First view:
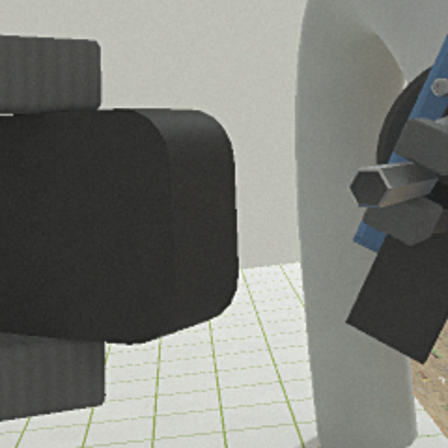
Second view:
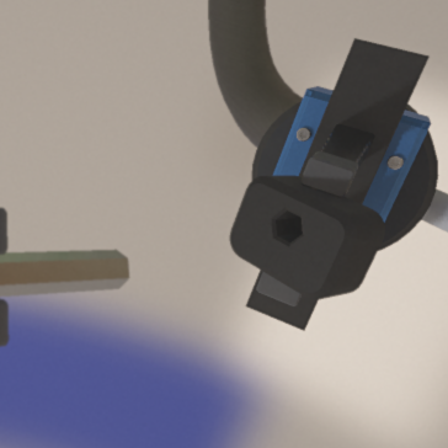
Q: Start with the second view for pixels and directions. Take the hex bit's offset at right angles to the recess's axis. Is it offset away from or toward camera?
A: Toward
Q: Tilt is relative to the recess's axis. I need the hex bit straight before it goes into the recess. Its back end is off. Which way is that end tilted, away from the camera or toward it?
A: Away from the camera.
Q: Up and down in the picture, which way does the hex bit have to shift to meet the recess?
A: Up
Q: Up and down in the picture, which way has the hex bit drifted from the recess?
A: Down
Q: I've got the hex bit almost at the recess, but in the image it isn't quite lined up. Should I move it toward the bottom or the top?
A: top
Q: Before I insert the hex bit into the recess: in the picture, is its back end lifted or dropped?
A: Lifted
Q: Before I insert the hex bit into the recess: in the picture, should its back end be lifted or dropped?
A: Dropped
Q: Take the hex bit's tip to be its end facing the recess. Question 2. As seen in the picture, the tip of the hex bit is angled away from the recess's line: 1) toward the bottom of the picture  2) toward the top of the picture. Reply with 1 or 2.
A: 1
